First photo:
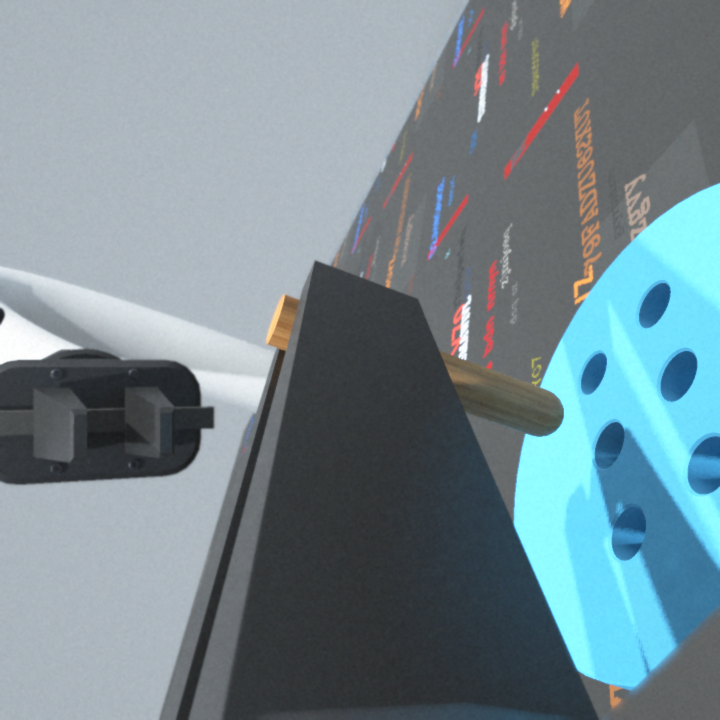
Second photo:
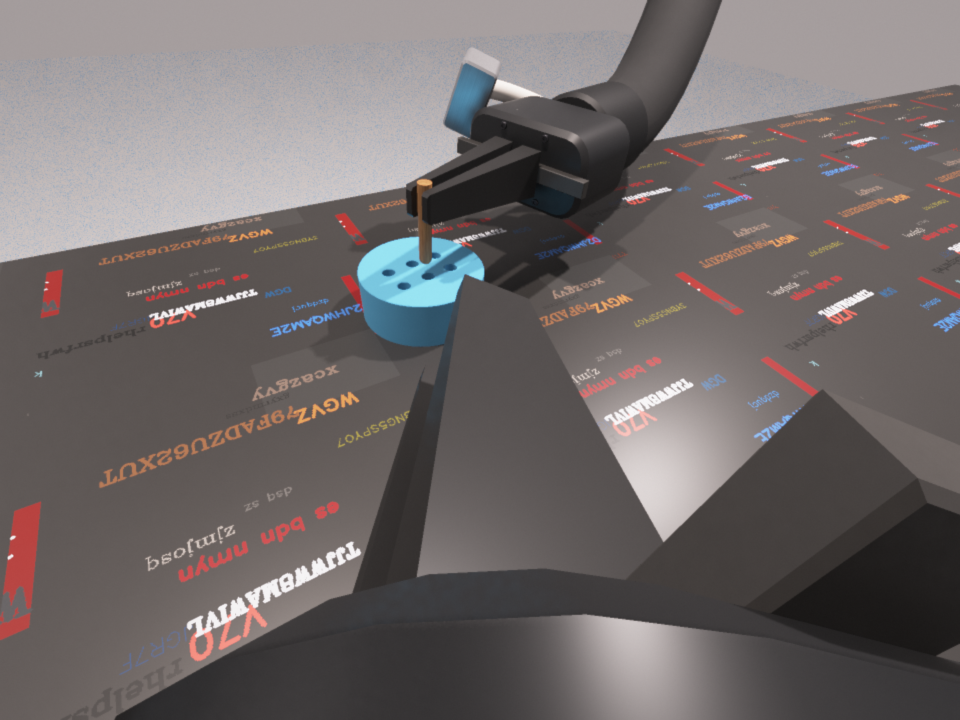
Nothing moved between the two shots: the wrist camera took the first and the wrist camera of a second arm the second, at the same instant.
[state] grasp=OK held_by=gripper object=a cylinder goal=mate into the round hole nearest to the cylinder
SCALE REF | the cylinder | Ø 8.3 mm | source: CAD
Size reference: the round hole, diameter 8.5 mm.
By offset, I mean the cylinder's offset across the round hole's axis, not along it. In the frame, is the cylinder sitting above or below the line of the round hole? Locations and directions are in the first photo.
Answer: Above
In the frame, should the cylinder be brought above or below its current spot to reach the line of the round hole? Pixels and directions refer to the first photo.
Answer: Below
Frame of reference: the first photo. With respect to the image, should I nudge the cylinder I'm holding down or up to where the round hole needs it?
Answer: down
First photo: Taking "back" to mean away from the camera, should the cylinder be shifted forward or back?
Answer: forward
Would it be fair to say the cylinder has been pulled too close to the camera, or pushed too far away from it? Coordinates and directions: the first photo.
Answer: pushed
